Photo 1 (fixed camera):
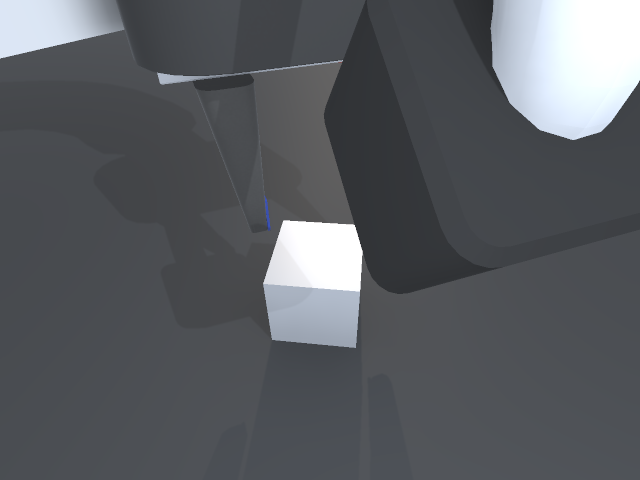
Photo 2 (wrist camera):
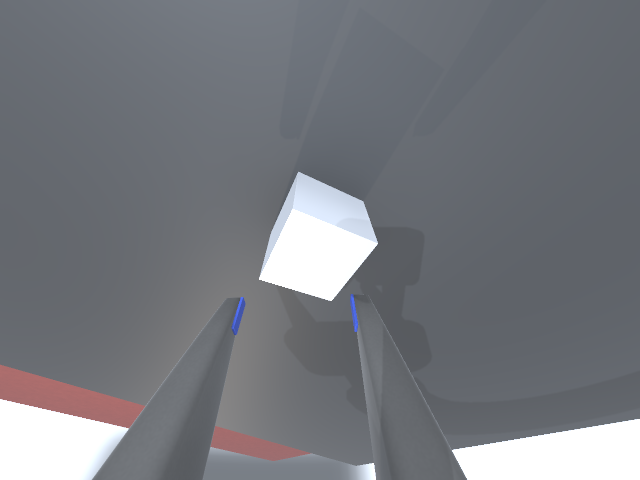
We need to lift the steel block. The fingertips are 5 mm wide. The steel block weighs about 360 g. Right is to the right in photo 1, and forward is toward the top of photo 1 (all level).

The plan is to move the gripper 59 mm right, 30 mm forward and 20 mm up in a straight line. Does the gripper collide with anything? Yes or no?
No
